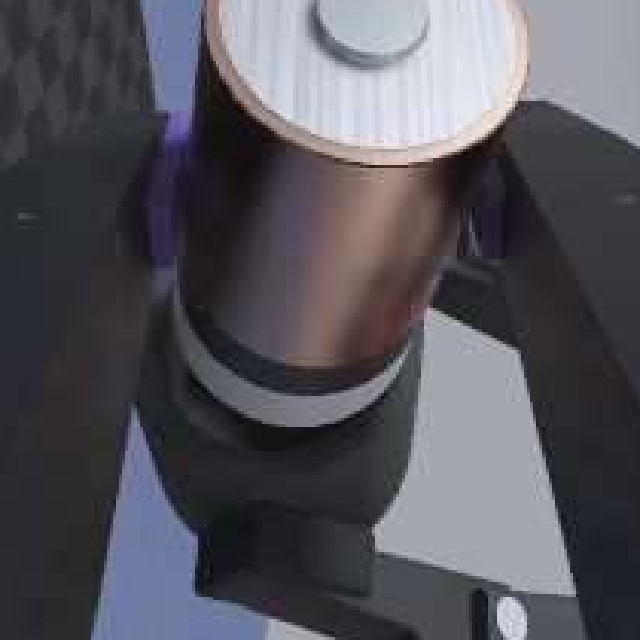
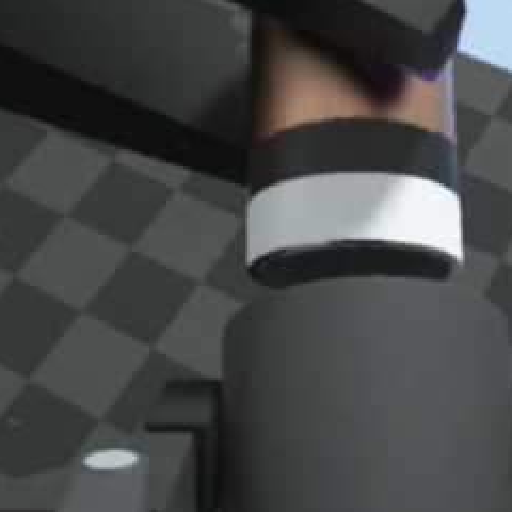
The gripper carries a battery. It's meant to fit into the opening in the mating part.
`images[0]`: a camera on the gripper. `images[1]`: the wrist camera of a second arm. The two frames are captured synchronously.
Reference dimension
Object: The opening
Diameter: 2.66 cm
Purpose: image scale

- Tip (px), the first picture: (294, 305)
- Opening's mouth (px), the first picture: (272, 322)
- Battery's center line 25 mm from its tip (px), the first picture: (325, 185)
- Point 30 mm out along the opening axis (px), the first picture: (257, 184)
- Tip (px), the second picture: (354, 273)
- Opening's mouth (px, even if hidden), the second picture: (364, 332)
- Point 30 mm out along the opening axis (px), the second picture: (355, 121)
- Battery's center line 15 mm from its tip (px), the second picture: (351, 158)
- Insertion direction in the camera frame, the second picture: [0.03, 0.90, -0.44]
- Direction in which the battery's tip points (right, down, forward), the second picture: [0.01, 0.95, -0.30]
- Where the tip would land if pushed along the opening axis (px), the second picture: (356, 324)
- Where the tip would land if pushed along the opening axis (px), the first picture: (296, 331)
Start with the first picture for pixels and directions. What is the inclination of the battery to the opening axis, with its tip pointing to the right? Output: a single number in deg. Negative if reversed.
-9
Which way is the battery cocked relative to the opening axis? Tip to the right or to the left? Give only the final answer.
Left
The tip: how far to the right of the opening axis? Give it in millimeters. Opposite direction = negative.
2.6
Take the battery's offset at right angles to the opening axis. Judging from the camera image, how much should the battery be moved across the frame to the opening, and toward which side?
2.6 mm toward the left
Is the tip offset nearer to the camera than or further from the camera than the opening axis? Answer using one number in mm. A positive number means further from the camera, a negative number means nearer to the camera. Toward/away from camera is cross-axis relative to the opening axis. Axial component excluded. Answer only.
-1.4
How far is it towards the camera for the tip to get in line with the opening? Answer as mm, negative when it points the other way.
-1.4
